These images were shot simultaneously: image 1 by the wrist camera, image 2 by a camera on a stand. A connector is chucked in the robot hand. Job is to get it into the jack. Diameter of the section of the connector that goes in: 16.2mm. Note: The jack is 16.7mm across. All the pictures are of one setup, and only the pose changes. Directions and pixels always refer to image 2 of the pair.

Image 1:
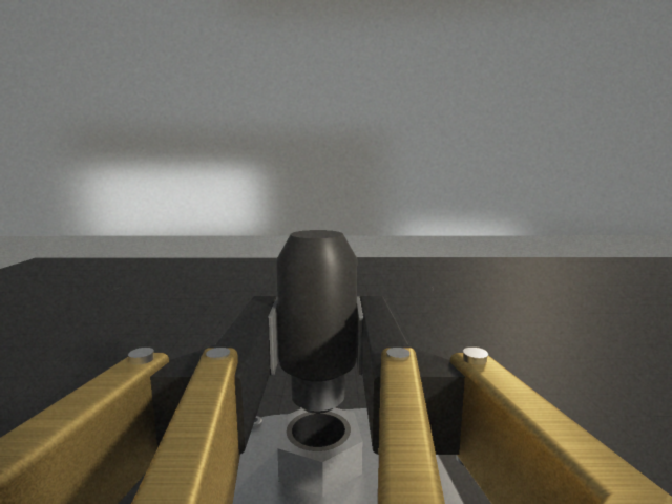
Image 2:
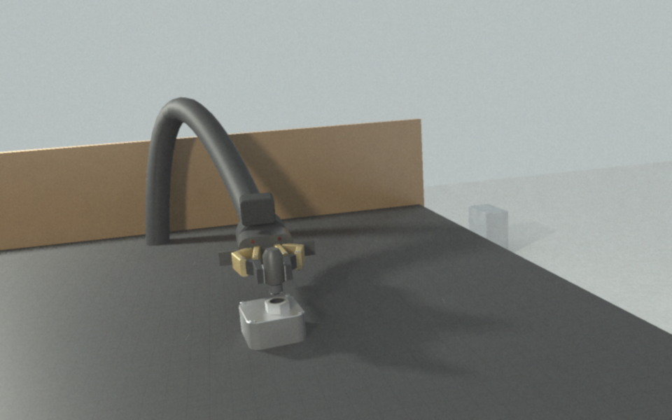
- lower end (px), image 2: (276, 293)
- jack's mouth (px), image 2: (276, 300)

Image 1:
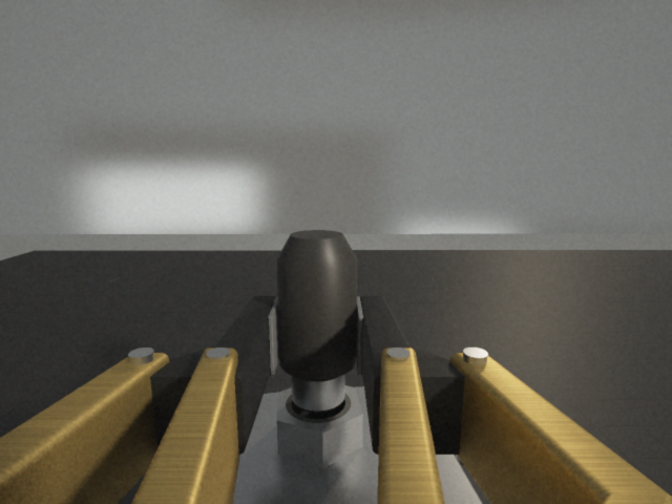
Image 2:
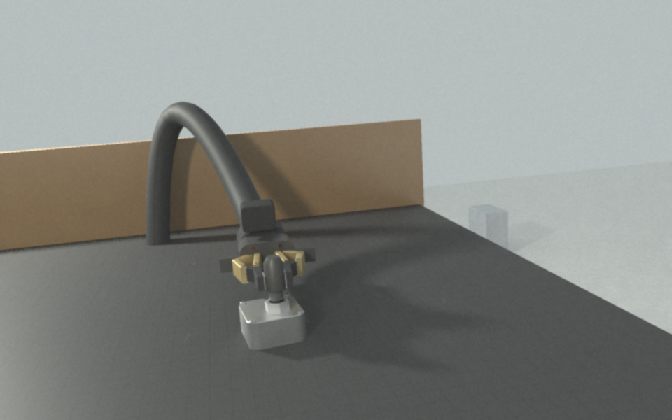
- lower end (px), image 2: (276, 300)
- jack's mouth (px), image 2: (276, 300)

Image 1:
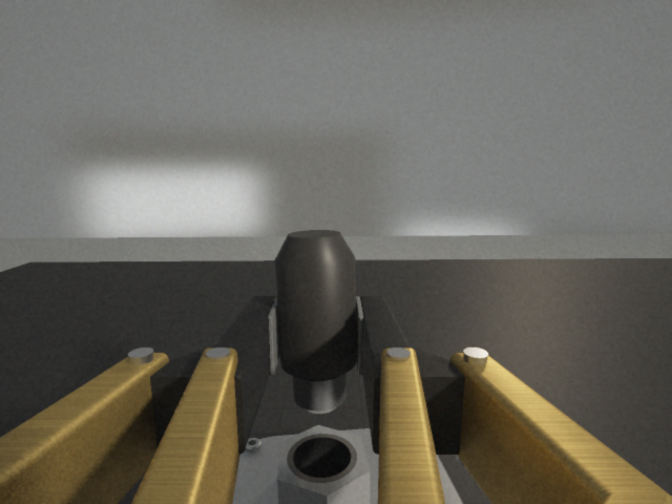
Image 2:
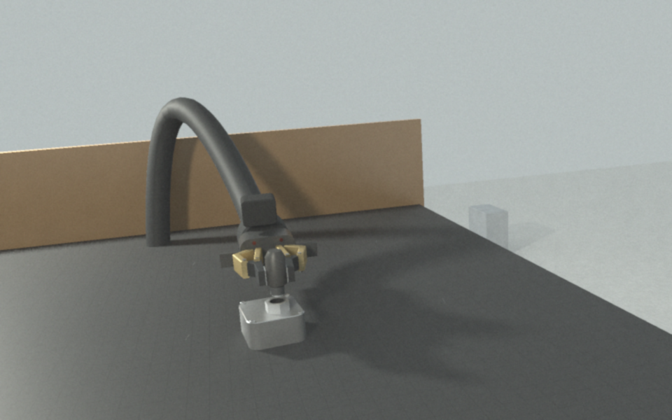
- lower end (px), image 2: (277, 295)
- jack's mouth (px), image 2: (276, 300)
